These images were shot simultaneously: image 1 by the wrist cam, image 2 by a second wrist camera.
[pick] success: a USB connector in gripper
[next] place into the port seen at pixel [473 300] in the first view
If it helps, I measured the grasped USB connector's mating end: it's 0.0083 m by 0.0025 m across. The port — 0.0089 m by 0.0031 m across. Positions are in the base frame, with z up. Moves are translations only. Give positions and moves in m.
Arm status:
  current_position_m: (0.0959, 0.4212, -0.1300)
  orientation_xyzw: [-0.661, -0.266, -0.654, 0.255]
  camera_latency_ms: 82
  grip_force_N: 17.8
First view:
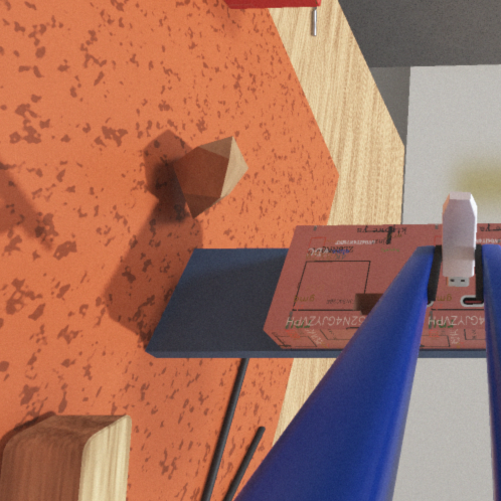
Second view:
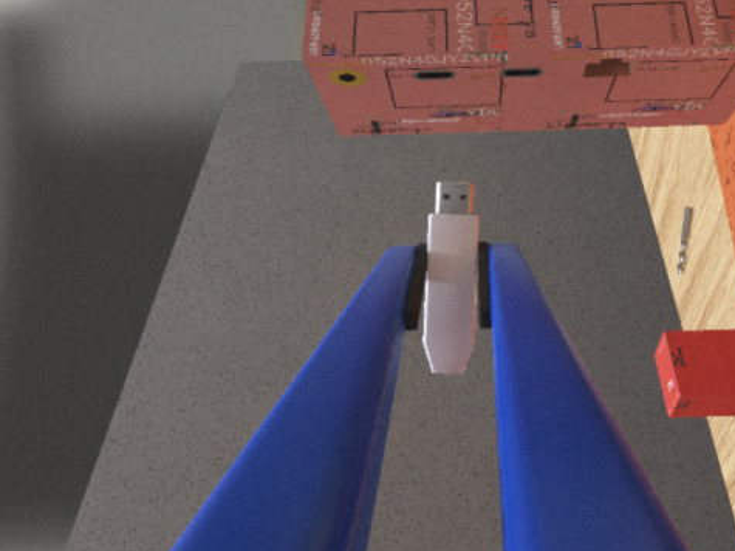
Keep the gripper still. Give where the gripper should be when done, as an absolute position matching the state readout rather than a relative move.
(0.0959, 0.4212, -0.1300)
